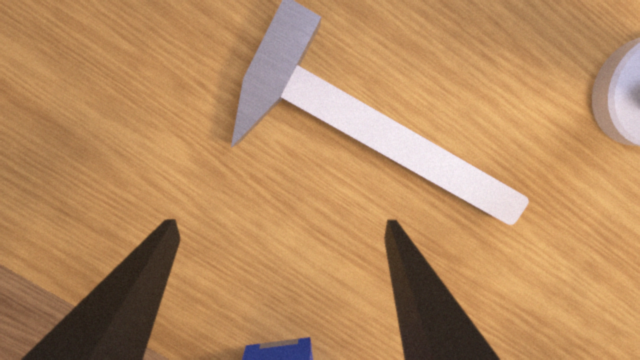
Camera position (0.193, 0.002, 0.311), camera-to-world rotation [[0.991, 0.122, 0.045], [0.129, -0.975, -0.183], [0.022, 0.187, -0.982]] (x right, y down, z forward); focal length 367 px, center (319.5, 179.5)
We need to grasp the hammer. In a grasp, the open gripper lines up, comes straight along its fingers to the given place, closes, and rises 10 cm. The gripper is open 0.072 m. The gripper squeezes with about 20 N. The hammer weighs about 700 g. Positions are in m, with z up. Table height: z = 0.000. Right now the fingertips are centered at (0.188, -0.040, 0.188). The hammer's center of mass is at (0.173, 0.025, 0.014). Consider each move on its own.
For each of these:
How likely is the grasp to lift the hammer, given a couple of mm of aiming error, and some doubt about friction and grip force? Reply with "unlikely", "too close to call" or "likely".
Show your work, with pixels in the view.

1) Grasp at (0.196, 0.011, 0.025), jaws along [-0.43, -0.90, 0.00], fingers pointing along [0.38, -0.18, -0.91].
Open fingertips: (291, 138) and (342, 57)
Their height above the table: 0.025 m
Way in: clear.
Between the pads: nothing. They close 0.001 m short of it.
Answer: unlikely

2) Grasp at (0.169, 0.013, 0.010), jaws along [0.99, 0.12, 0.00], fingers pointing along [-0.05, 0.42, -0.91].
Open fingertips: (238, 91) and (329, 92)
Their height above the table: 0.010 m
Way in: a finger hits the hammer at (332, 105).
Answer: unlikely
